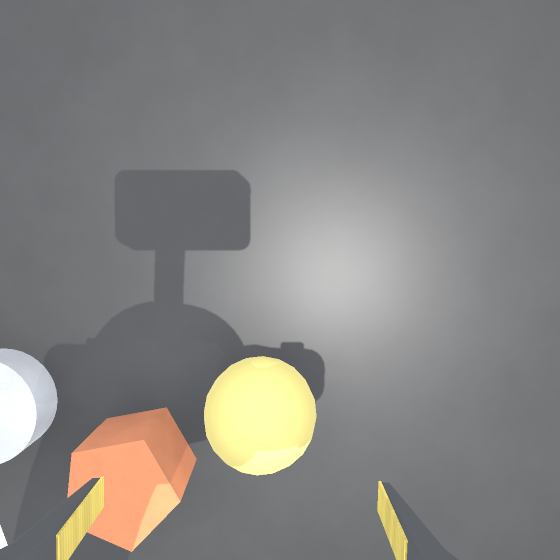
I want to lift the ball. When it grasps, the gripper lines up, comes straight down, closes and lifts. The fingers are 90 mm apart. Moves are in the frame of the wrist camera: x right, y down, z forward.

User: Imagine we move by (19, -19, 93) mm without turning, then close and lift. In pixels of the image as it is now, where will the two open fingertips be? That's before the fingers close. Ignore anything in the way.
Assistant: (211, 369) and (371, 372)

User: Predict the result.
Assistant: It slips out as the fingers close.

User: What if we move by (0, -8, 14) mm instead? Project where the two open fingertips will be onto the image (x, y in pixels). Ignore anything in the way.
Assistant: (121, 448) and (368, 452)

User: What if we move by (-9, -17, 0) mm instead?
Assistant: (75, 438) and (349, 442)

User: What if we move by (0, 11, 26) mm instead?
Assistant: (133, 483) and (361, 487)

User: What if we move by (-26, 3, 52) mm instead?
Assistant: (98, 437) and (294, 440)

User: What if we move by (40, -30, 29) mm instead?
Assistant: (235, 378) and (458, 382)
